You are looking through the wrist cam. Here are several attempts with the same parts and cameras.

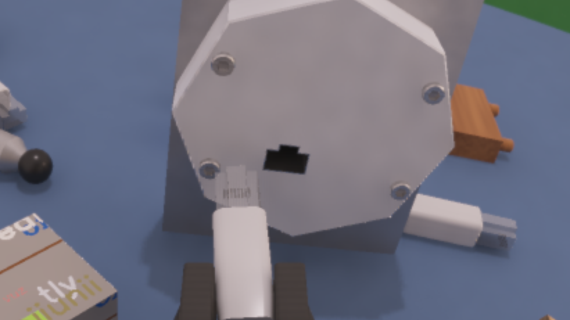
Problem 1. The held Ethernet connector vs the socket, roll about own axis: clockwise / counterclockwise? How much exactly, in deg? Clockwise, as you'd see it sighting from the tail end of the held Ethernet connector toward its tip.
Counterclockwise, 8°

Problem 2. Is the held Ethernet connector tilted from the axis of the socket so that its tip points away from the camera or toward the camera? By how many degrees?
Toward, 10°

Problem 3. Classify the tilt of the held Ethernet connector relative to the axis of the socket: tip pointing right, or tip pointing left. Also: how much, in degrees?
Left, 3°
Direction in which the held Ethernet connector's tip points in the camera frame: [-0.06, -0.76, 0.65]
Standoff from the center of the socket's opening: 8.8 mm

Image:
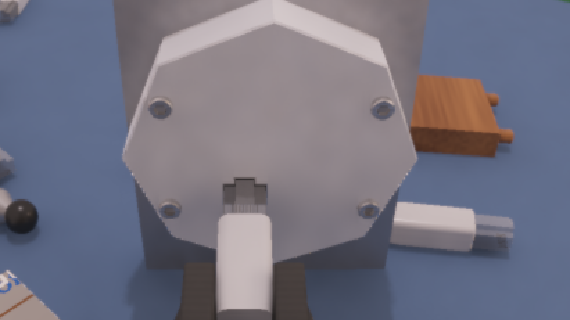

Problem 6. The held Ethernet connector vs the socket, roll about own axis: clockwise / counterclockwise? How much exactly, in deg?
0°

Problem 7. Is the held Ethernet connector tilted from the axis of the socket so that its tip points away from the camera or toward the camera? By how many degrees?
0°

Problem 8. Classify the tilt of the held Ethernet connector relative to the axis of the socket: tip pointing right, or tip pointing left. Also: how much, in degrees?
0°
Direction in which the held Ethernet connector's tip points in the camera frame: [0.00, -0.64, 0.77]
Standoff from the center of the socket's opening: 0.1 mm

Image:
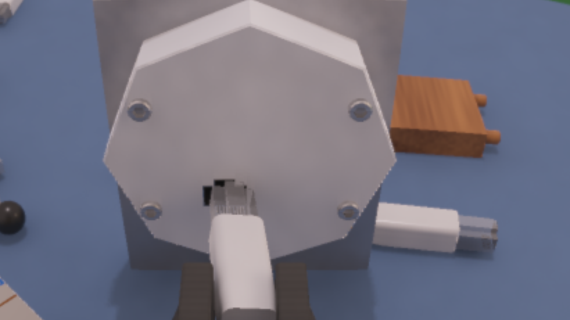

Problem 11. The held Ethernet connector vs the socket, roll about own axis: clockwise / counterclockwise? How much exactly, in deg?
Clockwise, 9°

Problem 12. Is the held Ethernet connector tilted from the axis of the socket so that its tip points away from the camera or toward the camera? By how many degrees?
Away, 1°

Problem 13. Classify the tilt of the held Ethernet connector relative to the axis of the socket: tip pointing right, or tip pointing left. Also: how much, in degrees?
Left, 6°
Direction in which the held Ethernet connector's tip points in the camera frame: [-0.10, -0.63, 0.77]
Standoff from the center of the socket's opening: 1.3 mm

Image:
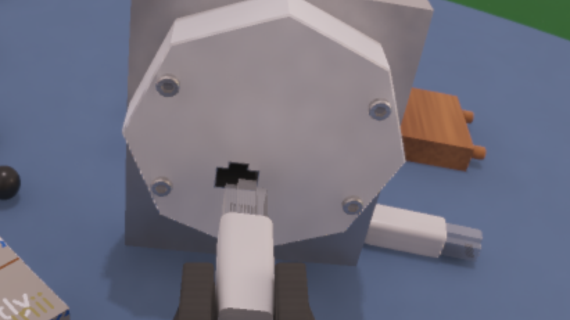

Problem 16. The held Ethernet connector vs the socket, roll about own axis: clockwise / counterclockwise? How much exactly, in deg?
Clockwise, 1°

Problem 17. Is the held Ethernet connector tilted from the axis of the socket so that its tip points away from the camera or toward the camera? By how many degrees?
0°

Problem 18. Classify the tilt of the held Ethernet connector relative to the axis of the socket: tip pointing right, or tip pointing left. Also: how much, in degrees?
0°
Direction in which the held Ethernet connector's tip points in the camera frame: [0.00, -0.64, 0.77]
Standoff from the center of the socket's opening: 7.3 mm
